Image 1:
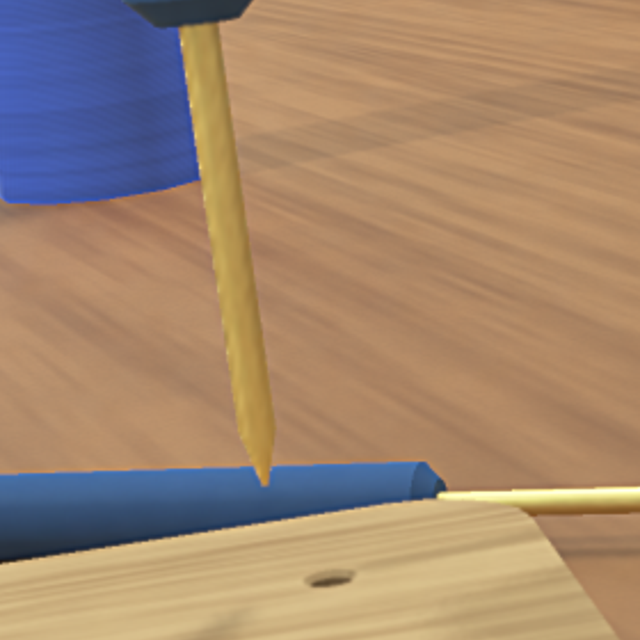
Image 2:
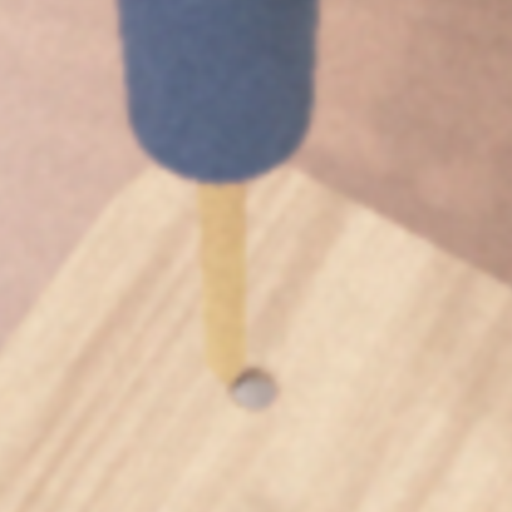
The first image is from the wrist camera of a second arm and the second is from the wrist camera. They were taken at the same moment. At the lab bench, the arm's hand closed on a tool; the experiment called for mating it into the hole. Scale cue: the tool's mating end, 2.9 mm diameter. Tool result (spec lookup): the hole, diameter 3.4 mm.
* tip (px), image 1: [265, 485]
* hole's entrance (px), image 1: [330, 578]
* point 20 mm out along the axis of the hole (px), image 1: [294, 324]
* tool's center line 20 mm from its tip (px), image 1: [227, 222]
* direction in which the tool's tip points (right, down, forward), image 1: [0.11, 0.93, 0.35]
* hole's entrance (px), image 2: [255, 386]
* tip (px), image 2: [225, 382]
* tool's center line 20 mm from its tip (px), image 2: [223, 247]
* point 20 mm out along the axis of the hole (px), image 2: [262, 265]
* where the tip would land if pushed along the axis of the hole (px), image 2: [224, 425]
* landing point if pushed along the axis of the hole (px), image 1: [280, 585]
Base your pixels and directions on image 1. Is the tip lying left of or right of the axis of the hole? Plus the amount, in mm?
3.9 mm left
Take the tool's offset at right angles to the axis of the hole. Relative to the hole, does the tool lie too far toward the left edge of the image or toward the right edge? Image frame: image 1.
It lies too far toward the left edge.
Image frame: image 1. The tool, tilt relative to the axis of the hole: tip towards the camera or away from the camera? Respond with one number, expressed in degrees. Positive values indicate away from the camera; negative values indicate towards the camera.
-1
